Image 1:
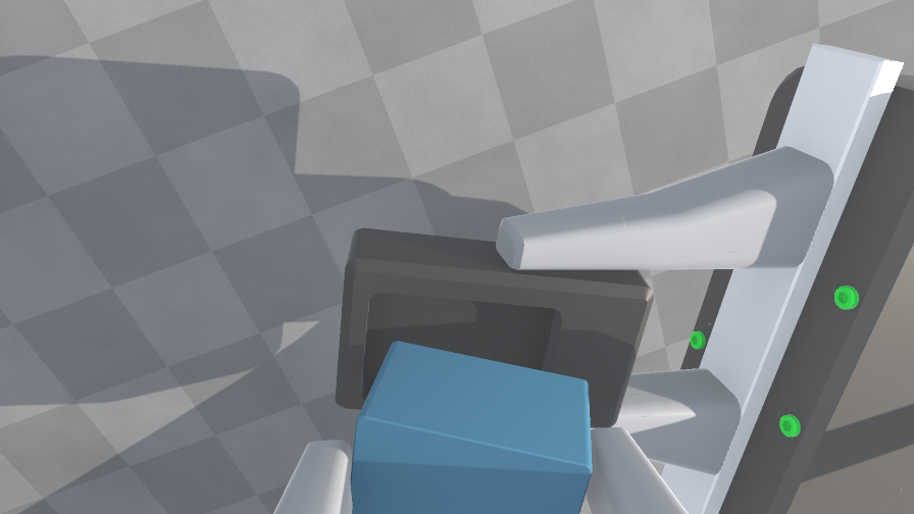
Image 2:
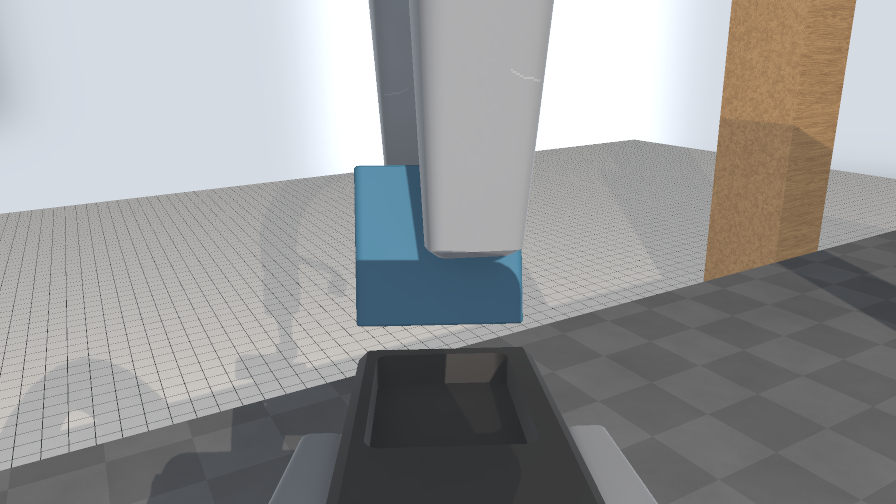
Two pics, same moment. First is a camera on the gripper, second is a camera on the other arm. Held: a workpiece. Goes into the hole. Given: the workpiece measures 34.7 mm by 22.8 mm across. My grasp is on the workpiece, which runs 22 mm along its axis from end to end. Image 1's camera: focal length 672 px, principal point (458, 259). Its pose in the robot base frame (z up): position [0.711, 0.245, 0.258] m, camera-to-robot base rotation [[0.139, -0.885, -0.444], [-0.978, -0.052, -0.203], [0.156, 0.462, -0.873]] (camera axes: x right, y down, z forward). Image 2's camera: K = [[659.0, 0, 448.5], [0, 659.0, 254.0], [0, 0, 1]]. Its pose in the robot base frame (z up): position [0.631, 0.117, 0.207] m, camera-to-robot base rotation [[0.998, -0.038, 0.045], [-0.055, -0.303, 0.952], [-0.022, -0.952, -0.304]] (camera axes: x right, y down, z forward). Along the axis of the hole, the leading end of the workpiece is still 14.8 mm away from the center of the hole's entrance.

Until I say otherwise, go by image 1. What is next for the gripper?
Swing the workpiece's rear end 12° right and 3° away from the camera, pivoting on its leading end. Shift the workpiece 2.5 mm left and 2.2 mm towards the camera. Then push it straight in.

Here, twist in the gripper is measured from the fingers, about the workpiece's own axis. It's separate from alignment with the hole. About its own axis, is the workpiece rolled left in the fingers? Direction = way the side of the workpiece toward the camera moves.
no
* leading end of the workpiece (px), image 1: (479, 411)
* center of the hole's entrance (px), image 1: (459, 356)
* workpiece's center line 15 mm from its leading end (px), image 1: (468, 469)
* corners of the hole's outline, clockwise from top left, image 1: (369, 291), (565, 309), (540, 415), (359, 401)
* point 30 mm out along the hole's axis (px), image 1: (470, 464)
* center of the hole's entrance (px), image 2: (446, 392)
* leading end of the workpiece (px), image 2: (437, 314)
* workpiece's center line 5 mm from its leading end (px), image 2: (436, 283)
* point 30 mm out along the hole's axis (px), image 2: (445, 218)
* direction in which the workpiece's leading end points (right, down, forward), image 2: [0.02, 1.00, -0.01]
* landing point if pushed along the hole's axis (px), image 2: (437, 399)
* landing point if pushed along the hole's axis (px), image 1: (473, 364)
